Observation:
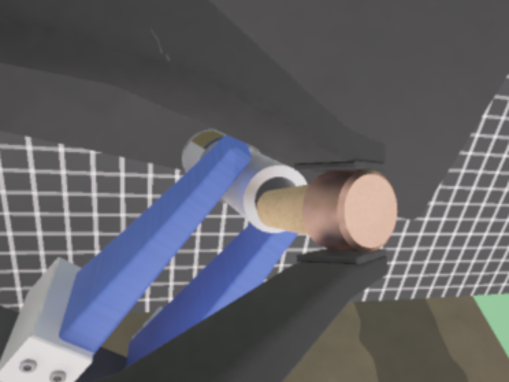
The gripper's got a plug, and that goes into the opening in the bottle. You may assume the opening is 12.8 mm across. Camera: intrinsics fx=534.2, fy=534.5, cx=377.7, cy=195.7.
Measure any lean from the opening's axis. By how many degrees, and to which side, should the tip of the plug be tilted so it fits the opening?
15° to the right
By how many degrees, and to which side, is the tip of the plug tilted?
15° to the left
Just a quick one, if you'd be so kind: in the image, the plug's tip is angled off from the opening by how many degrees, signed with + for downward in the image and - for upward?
+10°
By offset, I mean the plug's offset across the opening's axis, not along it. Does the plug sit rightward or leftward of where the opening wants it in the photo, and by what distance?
Leftward, 5.0 mm
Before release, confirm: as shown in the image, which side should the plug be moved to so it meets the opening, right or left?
Right
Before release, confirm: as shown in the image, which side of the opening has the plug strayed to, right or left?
Left
